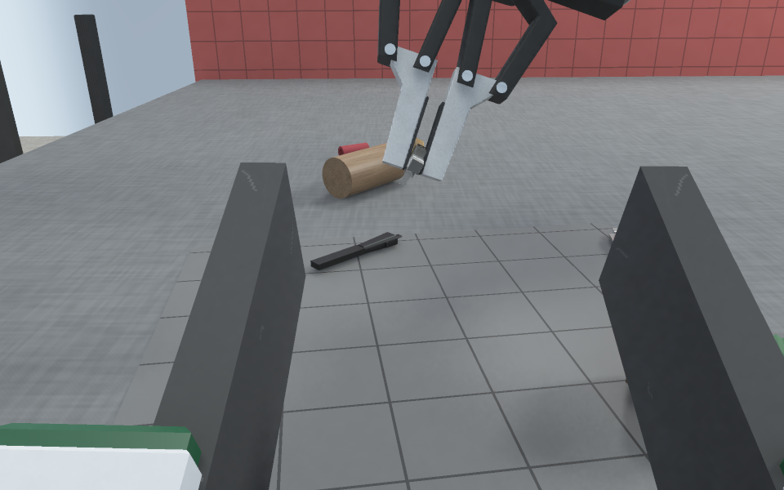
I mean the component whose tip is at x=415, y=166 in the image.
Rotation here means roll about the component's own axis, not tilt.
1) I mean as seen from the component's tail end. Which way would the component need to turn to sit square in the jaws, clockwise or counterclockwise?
Clockwise
